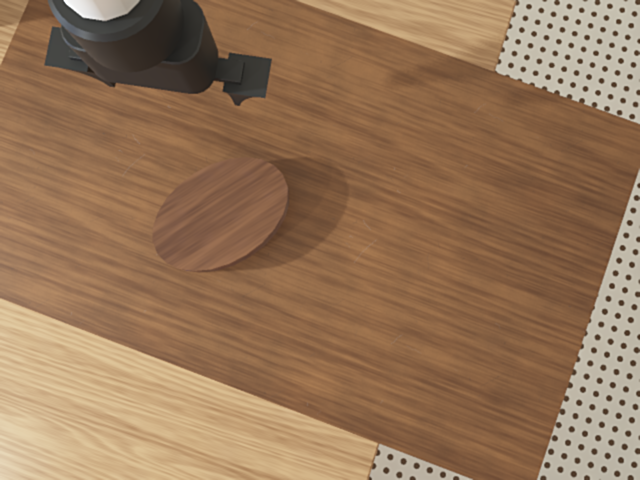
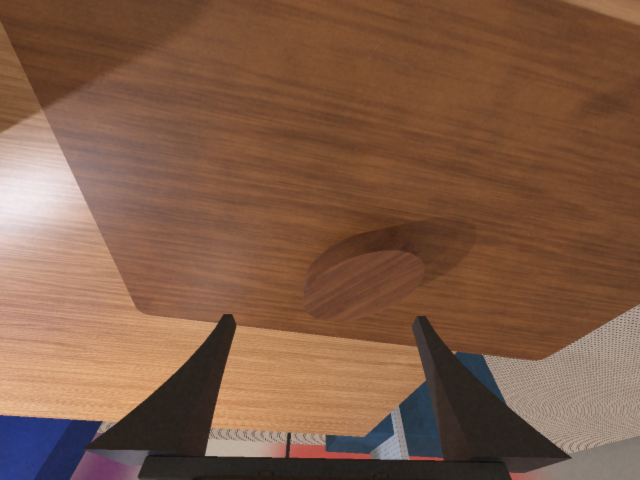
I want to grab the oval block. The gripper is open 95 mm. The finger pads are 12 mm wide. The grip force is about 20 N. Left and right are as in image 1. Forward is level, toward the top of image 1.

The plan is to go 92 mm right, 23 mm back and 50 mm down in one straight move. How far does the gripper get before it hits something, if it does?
All the way
